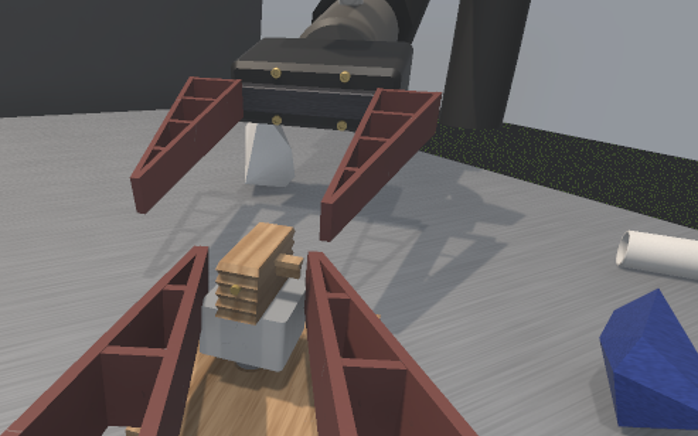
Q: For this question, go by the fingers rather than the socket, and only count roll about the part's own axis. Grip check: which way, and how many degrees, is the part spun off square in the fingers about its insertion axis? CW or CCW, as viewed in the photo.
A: CW 18°

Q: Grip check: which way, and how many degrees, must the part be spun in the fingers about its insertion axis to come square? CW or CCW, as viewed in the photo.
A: CCW 18°

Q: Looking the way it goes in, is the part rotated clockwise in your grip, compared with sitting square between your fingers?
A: Yes
